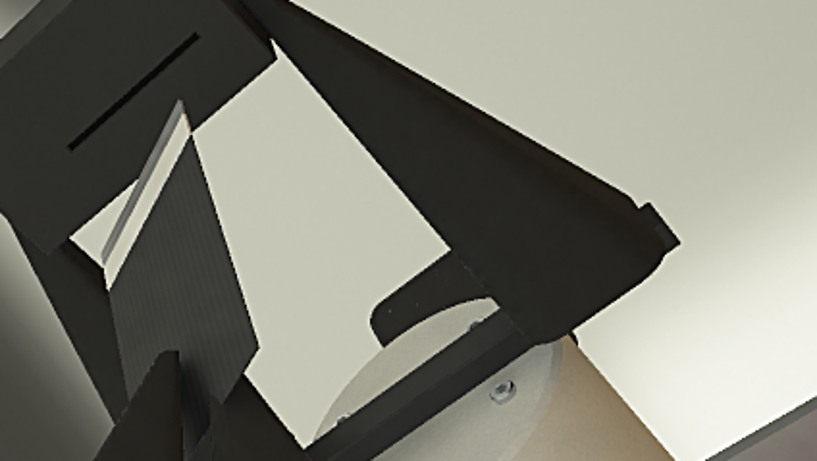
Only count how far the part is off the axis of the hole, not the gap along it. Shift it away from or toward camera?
Toward

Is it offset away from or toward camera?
Away

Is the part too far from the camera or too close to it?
Too far from the camera, by 2.5 mm.

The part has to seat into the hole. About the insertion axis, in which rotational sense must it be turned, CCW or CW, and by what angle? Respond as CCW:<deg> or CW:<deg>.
CW:23

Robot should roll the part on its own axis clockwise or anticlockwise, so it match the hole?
clockwise

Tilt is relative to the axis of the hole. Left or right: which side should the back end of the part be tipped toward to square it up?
Left

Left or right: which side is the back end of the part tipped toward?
Right

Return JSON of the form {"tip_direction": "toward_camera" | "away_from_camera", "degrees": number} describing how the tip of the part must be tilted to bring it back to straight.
{"tip_direction": "away_from_camera", "degrees": 6}

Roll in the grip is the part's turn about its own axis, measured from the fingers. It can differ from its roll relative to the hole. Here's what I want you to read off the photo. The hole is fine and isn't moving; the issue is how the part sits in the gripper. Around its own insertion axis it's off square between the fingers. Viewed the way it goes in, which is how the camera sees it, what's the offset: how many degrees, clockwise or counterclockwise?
29 degrees clockwise

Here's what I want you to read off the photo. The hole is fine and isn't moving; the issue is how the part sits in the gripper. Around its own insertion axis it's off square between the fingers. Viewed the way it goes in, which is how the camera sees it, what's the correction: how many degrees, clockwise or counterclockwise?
29 degrees counterclockwise

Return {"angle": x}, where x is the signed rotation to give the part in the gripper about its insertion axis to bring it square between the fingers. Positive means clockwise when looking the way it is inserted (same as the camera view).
{"angle": -29}
